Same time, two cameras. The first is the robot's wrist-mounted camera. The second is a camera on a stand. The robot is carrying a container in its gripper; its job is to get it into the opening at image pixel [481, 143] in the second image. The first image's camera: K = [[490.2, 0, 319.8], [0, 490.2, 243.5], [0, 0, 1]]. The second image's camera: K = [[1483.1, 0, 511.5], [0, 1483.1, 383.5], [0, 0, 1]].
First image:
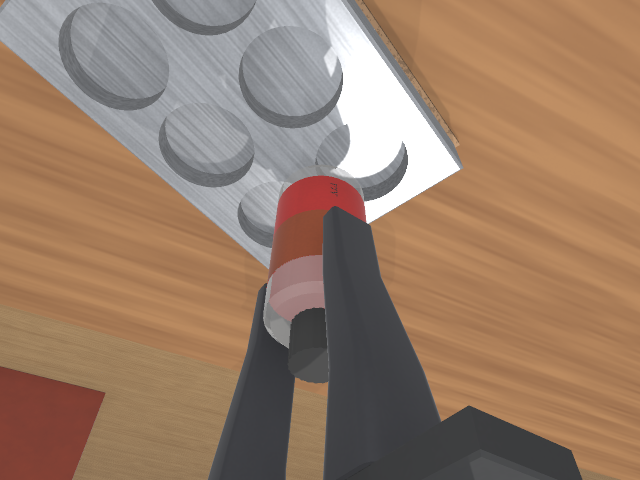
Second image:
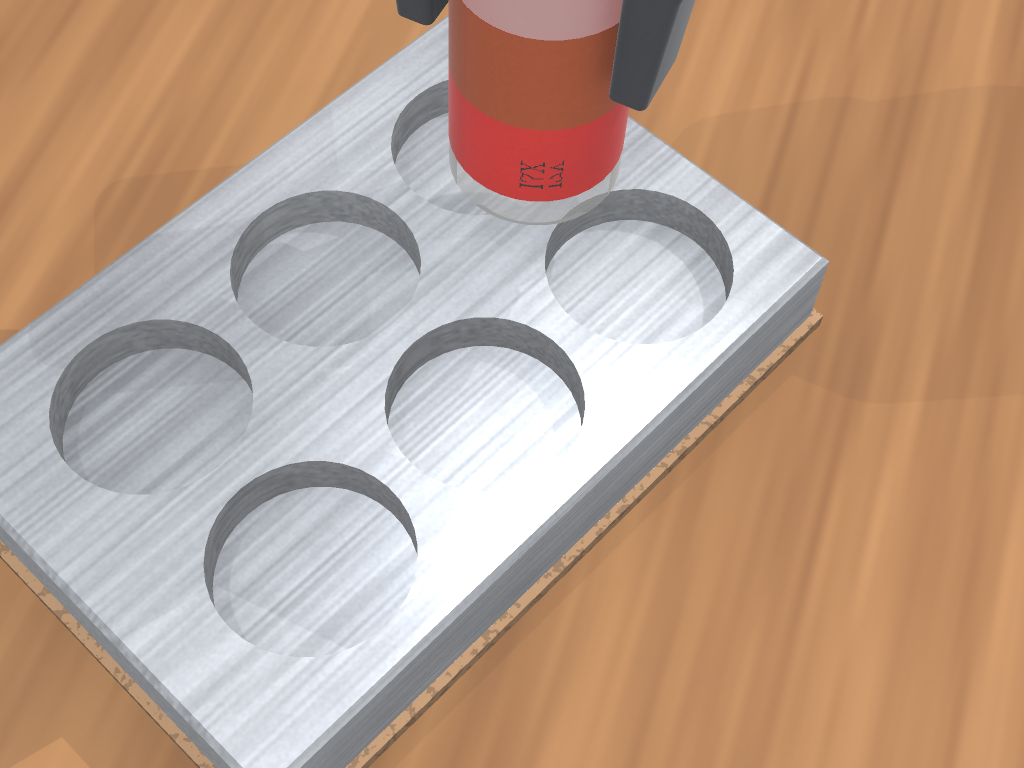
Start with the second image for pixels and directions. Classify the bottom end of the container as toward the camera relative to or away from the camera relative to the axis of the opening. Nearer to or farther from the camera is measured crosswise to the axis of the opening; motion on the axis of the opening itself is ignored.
Toward
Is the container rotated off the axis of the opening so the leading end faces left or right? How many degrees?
1 degree left
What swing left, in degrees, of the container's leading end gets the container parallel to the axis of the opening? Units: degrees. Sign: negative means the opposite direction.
-1
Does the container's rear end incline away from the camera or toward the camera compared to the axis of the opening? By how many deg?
0 degrees
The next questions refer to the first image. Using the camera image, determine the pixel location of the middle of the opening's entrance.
(361,163)
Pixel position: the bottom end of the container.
(321,197)
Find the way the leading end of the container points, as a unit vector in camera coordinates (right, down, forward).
[0.01, -0.66, 0.75]
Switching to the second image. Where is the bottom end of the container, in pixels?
(534,163)
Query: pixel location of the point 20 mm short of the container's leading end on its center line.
(540,82)
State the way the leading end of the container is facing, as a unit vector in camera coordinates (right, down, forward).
[-0.04, 0.50, 0.86]
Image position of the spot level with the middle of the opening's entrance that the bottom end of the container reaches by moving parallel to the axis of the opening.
(532,200)
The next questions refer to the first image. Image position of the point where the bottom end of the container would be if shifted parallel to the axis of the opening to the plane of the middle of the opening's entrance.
(321,181)
